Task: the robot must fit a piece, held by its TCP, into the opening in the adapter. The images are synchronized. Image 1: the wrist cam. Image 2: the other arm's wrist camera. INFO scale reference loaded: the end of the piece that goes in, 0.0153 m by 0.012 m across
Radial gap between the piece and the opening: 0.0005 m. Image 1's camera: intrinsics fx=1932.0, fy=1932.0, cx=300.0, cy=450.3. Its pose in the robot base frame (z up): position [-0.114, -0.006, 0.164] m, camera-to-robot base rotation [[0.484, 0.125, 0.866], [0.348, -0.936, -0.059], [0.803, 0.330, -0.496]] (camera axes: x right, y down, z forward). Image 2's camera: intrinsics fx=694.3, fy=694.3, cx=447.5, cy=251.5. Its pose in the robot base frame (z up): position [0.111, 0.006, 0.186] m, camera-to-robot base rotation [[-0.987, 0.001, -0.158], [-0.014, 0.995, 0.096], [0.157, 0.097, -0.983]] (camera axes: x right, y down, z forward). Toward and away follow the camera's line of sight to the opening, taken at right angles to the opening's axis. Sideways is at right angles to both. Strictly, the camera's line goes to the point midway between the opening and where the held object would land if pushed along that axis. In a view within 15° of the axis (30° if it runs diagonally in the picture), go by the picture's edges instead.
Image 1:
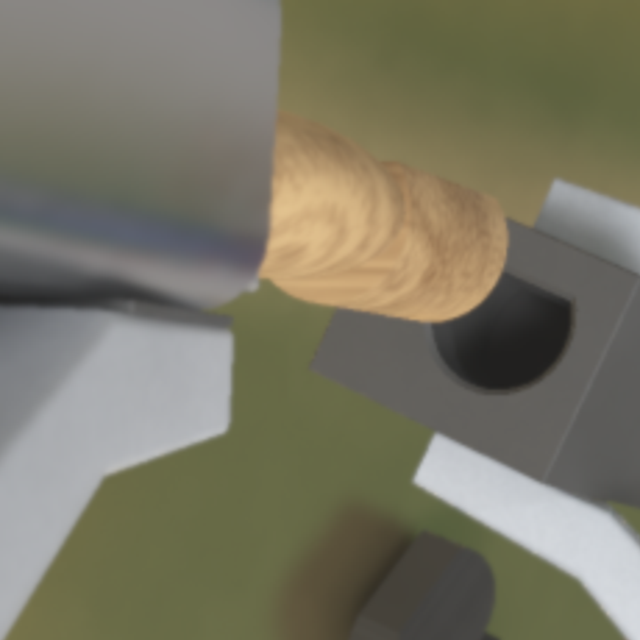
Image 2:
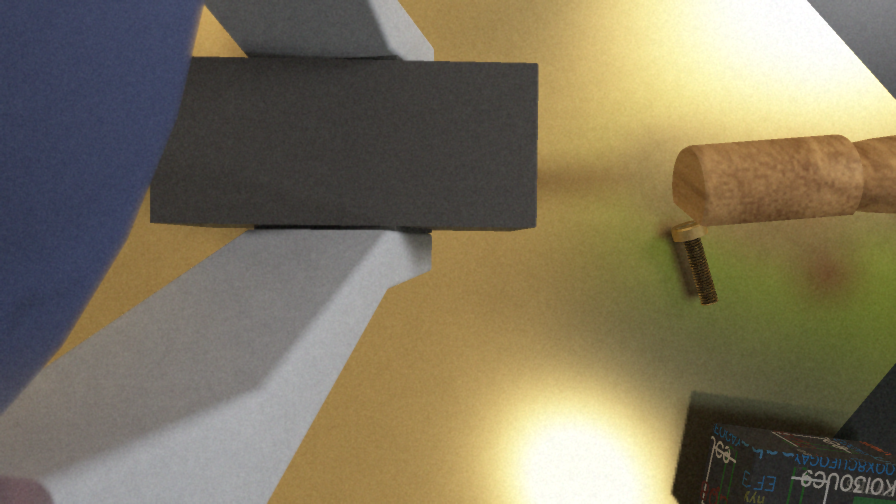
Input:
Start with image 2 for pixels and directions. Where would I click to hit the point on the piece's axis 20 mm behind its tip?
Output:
(802, 181)
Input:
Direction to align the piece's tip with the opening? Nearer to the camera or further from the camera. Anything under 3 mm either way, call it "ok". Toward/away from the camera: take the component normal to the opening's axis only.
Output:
ok
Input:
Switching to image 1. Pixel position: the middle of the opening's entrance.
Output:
(499, 316)
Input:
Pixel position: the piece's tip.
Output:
(435, 243)
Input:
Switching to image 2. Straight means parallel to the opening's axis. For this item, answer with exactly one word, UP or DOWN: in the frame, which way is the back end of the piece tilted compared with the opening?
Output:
UP
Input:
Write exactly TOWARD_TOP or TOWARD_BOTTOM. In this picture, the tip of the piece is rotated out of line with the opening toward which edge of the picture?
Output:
TOWARD_BOTTOM
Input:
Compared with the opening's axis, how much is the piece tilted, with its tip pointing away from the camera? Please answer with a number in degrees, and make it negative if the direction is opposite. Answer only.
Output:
-1
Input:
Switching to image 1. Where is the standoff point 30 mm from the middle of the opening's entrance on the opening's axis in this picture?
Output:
(411, 271)
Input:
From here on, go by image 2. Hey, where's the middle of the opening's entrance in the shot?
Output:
(525, 168)
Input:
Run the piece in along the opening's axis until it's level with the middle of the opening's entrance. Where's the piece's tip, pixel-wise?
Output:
(525, 188)
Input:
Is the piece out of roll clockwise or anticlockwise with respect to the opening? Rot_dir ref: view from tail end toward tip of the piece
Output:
anticlockwise
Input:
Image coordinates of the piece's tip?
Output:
(687, 190)
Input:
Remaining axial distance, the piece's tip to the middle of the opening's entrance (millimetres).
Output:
27.8 mm
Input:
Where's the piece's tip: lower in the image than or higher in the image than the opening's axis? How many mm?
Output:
3.4 mm lower
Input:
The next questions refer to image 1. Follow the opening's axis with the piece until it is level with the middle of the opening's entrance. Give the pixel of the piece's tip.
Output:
(514, 289)
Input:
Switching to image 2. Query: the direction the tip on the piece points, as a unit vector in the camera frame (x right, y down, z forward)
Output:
[-1.00, 0.08, -0.04]
